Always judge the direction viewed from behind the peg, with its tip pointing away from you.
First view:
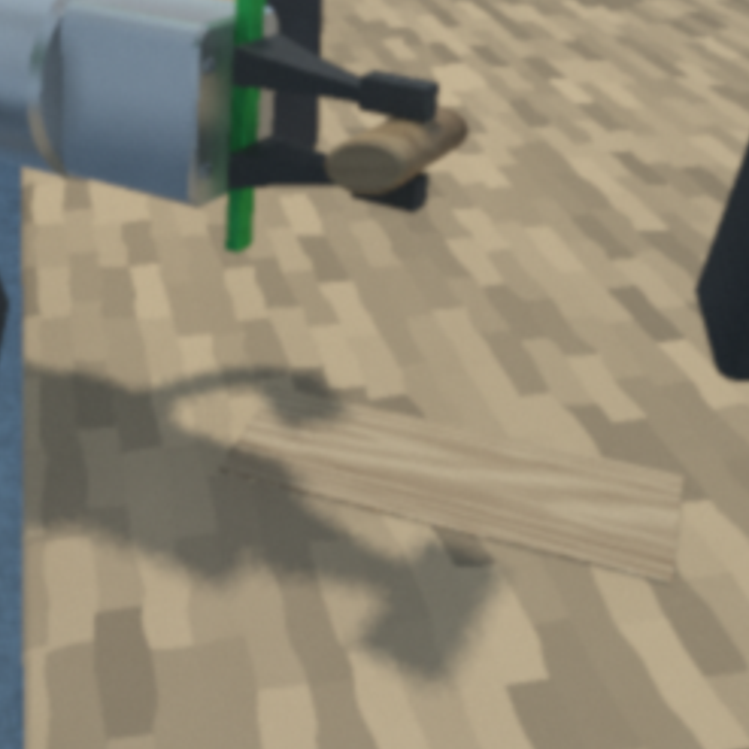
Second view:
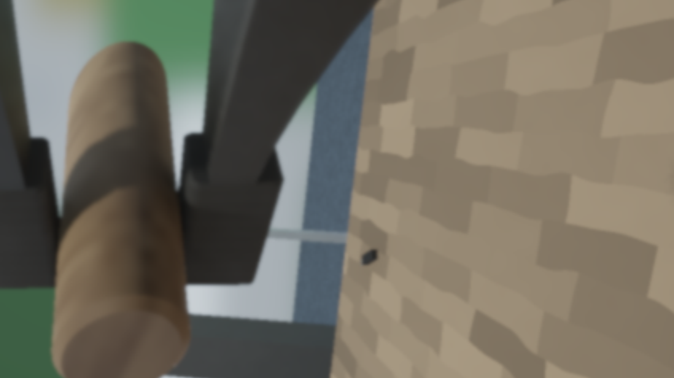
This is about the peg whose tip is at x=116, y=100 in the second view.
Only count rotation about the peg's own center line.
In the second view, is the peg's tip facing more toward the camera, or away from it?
away
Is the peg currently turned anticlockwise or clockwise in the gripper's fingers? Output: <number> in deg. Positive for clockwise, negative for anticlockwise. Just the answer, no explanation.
13
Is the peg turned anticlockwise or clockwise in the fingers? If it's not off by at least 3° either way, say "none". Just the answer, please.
clockwise
